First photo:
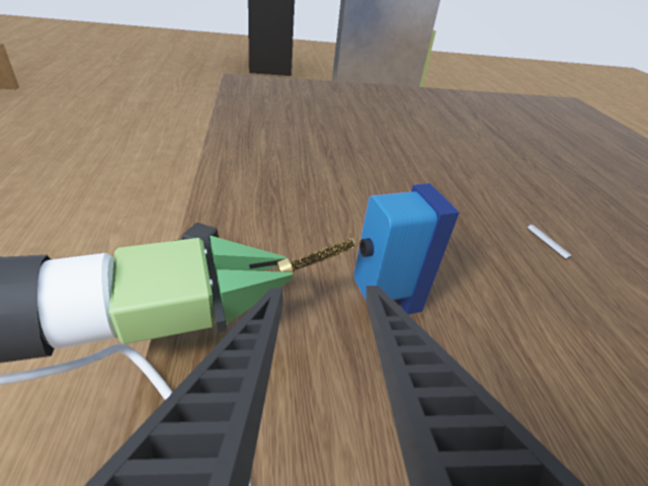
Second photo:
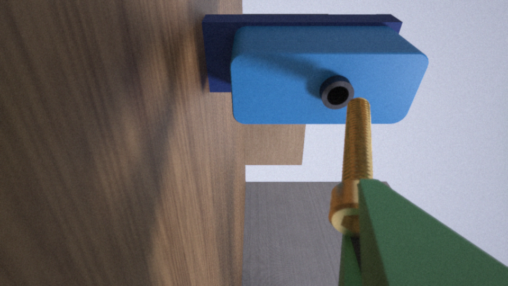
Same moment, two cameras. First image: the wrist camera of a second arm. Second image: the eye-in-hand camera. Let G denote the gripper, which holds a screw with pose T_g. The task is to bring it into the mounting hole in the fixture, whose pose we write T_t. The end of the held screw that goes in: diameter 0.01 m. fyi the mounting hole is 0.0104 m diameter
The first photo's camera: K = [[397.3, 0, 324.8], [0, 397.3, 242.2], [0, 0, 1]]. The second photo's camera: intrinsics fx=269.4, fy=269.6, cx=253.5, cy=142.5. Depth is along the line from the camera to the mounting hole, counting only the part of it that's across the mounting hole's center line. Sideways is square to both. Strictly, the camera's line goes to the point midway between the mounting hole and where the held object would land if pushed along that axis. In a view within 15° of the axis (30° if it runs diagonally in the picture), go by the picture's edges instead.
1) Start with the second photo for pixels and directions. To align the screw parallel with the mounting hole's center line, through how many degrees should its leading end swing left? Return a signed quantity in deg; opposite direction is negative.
+14

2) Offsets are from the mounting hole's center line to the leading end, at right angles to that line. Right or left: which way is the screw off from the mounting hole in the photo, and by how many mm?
Right, 6 mm
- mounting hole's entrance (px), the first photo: (363, 248)
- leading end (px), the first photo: (353, 242)
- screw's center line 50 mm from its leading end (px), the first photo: (296, 265)
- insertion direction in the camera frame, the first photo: [0.94, -0.13, 0.31]
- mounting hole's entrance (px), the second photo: (337, 95)
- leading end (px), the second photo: (358, 106)
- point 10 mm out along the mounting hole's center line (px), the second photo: (343, 106)
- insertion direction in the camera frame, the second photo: [0.00, -0.64, 0.77]
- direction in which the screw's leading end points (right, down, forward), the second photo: [0.29, -0.62, 0.73]
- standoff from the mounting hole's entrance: 10 mm
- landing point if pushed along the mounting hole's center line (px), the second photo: (352, 95)
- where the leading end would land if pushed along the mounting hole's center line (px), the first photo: (364, 241)

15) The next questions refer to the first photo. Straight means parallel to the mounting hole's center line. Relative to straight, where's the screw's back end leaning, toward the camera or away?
It's leaning away from the camera.

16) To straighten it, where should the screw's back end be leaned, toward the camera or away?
It should be leaned toward the camera.

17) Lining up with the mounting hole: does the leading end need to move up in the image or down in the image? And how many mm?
down, 5 mm

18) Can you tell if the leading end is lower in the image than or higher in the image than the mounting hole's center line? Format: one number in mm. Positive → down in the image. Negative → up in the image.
-5
